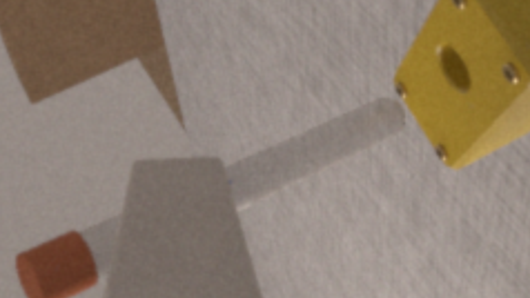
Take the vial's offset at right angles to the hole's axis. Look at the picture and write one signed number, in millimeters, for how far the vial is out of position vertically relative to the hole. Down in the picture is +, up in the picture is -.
+3.0 mm
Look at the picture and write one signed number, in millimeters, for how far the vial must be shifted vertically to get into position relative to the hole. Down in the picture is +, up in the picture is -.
-3.0 mm
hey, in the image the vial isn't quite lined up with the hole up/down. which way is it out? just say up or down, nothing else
down
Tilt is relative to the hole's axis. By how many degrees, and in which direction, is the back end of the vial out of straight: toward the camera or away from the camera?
18°, toward the camera
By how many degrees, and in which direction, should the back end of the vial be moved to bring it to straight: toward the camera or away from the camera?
18°, away from the camera
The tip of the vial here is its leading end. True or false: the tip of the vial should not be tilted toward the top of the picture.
False
